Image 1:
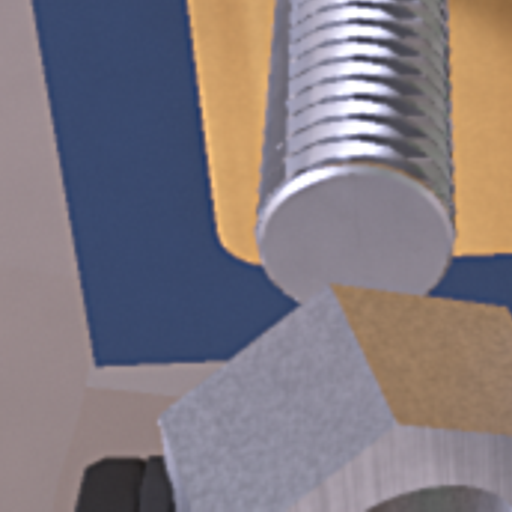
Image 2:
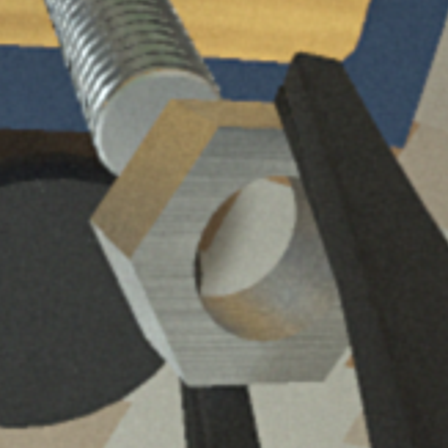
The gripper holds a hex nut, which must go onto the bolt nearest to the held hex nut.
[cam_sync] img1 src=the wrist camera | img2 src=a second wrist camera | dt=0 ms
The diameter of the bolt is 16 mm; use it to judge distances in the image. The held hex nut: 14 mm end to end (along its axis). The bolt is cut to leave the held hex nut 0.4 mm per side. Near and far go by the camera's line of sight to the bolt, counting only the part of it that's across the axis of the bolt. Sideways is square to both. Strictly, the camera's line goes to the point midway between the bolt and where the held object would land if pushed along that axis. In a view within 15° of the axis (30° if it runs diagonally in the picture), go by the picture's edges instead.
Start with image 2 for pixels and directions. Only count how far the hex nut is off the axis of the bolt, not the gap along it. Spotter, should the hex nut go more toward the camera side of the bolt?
Yes
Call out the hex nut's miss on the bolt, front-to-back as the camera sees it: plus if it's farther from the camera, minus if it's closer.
+2.4 mm
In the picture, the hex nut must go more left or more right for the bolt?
More left
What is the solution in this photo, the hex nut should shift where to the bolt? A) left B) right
A
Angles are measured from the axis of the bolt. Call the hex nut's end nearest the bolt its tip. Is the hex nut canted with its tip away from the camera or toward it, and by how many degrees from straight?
Tip away from the camera, 16°
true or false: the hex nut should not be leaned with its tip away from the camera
true
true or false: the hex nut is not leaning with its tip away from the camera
false
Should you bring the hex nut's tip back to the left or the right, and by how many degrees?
The right, 13°
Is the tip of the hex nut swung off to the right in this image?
No.
